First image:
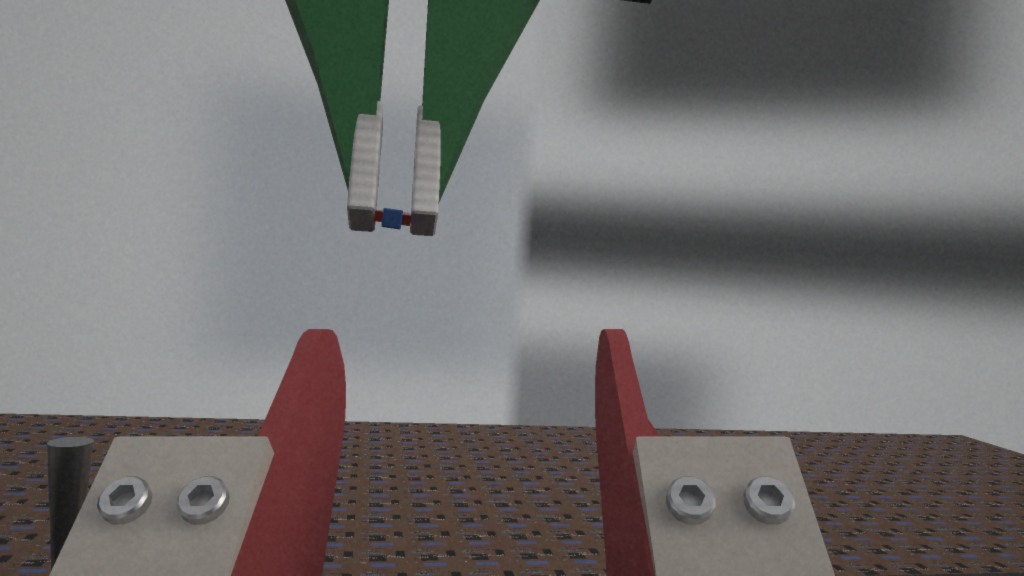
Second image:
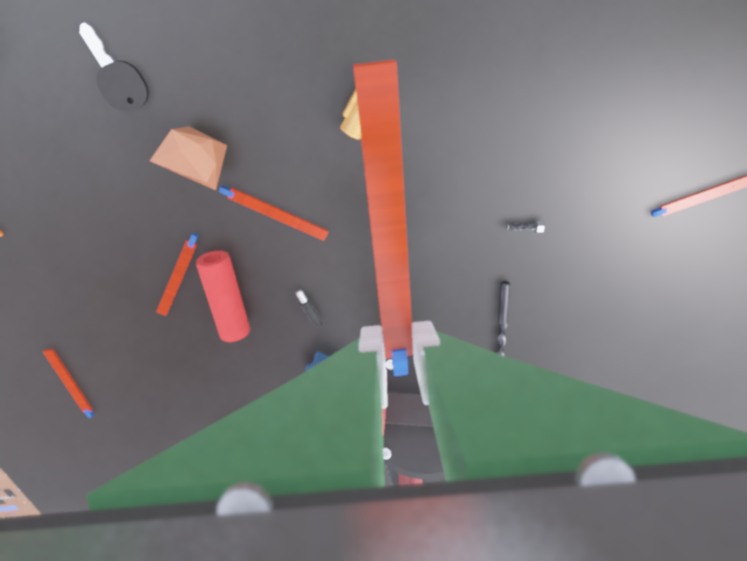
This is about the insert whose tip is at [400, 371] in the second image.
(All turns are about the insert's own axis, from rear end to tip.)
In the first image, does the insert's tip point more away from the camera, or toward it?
toward
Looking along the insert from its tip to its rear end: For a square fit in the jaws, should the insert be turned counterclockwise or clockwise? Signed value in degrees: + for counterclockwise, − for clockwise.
4
